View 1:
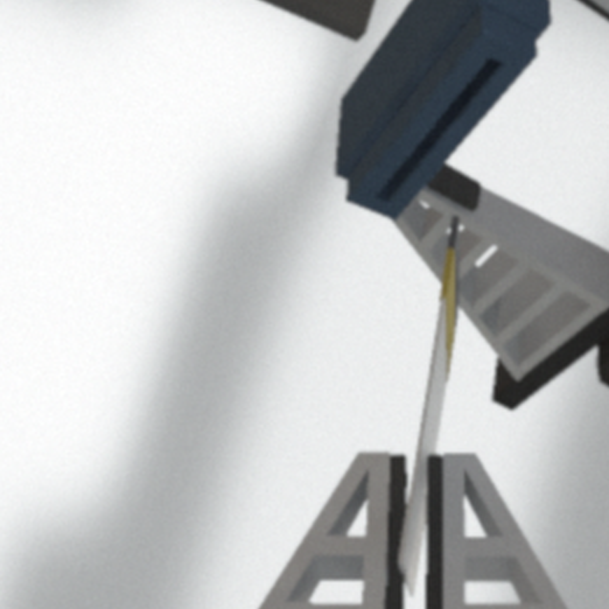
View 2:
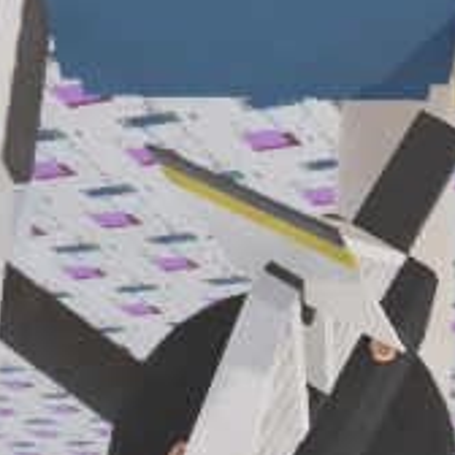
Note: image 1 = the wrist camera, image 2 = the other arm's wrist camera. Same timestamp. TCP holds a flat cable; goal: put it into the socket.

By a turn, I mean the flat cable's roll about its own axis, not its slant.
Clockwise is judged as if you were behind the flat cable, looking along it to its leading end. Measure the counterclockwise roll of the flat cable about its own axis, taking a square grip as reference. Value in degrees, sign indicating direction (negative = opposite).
1
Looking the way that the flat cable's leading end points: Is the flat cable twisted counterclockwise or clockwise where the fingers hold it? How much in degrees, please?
counterclockwise, 1 degree
